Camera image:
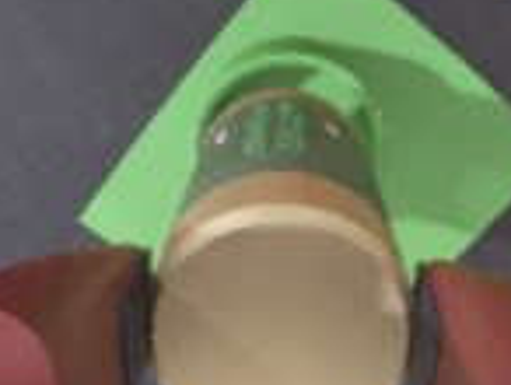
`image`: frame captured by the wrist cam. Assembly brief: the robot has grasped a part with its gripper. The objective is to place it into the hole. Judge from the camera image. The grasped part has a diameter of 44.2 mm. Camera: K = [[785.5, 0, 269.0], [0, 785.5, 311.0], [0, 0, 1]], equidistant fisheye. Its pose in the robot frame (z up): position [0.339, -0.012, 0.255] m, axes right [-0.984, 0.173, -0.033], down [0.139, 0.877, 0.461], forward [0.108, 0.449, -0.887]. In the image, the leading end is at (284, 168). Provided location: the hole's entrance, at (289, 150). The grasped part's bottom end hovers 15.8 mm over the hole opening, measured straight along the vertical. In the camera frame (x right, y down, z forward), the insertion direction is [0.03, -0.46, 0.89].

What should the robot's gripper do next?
It's lined up and straight, so guide it straight in.
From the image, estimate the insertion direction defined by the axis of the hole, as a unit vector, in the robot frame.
[0.00, 0.00, -1.00]
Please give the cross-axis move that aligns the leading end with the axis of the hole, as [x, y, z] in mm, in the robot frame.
[-1.3, -0.3, 0.0]
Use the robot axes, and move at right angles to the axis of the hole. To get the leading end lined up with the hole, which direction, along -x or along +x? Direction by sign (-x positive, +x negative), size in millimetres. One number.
1.3
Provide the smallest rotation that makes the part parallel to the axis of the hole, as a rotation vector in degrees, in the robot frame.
[0, 1, 0]
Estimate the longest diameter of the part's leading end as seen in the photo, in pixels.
152
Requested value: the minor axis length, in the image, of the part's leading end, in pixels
144
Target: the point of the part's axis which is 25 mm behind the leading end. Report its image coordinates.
(283, 200)
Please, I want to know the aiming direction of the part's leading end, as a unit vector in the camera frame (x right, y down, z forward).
[0.02, -0.46, 0.89]
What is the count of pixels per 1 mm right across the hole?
3.6
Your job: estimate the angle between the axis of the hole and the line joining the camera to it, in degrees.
16
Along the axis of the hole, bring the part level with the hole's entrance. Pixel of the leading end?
(285, 152)
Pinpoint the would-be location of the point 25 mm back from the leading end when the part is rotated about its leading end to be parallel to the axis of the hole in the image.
(282, 200)
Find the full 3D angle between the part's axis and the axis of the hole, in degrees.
1
